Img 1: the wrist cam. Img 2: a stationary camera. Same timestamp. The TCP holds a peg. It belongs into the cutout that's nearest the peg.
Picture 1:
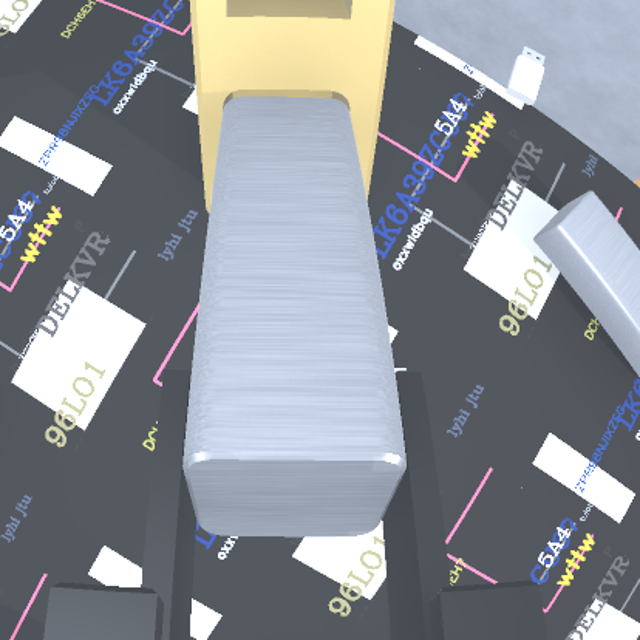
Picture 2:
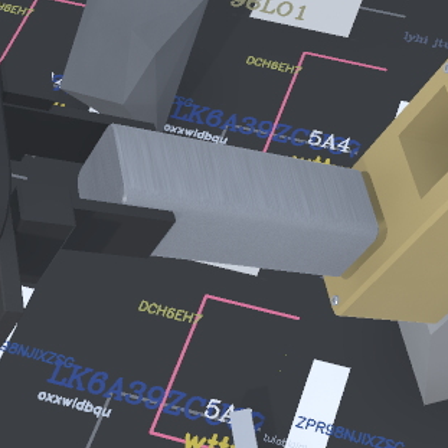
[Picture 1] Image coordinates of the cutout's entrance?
(285, 142)
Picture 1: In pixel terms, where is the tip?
(285, 148)
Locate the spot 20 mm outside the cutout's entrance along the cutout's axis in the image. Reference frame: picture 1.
(287, 182)
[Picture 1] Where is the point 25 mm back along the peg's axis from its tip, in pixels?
(286, 201)
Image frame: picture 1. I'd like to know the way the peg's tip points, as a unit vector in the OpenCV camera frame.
[0.01, -0.83, 0.55]
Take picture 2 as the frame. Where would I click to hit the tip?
(348, 223)
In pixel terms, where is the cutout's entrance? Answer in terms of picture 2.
(354, 225)
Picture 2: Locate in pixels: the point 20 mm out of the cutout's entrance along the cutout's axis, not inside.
(313, 219)
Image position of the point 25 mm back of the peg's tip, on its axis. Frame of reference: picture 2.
(295, 215)
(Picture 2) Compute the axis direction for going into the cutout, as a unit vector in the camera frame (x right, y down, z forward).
[0.79, 0.10, 0.61]
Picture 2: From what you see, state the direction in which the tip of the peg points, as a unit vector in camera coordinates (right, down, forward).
[0.79, 0.11, 0.60]
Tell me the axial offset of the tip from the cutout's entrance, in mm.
3 mm
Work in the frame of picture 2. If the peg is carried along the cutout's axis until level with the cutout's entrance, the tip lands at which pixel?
(354, 224)
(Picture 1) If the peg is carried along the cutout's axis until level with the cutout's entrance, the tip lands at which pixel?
(285, 141)
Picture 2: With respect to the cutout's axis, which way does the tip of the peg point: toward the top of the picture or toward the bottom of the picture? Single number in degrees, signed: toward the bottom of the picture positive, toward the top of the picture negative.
0.3
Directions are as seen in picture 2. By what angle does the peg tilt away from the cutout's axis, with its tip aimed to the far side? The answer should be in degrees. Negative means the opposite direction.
-0.1
